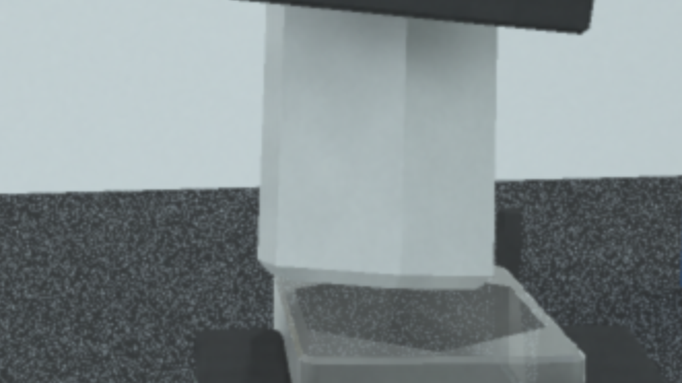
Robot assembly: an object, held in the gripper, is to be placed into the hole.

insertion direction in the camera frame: [0.03, 0.99, 0.14]
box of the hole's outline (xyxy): [295, 271, 541, 349]
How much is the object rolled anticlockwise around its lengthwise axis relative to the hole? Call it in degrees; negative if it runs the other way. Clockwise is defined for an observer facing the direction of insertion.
4
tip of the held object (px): [369, 281]
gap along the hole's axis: 2 mm
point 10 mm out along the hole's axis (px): [413, 189]
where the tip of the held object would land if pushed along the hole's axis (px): [369, 306]
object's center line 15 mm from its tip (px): [374, 101]
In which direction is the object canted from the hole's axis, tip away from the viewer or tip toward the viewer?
toward
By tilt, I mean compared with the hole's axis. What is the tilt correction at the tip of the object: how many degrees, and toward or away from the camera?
14° away from the camera
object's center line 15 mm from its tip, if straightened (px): [369, 103]
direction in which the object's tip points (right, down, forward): [-0.05, 0.99, -0.09]
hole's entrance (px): [413, 307]
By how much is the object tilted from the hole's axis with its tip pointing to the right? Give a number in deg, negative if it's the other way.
-1
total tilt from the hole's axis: 14 degrees
